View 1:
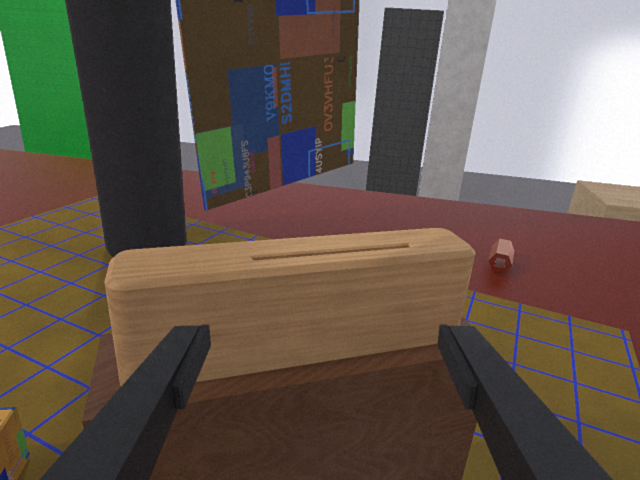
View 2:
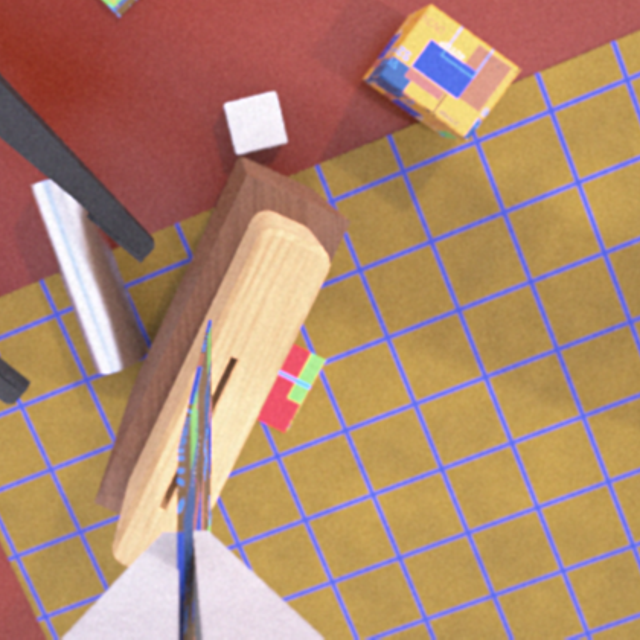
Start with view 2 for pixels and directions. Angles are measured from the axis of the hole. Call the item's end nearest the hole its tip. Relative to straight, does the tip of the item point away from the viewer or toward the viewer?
away
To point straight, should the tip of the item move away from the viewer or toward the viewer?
toward
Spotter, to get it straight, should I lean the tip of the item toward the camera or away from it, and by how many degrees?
Toward the camera, 6°
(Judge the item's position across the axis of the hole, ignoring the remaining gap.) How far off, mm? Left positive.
-3.3 mm
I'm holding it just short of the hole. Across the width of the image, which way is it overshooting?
To the right.
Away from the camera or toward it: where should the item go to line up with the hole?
Away from it
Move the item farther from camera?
Yes
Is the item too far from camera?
No
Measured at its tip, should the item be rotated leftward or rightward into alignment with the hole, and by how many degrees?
Leftward, 2°
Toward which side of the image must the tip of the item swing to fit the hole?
Left
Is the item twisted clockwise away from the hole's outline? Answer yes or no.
No
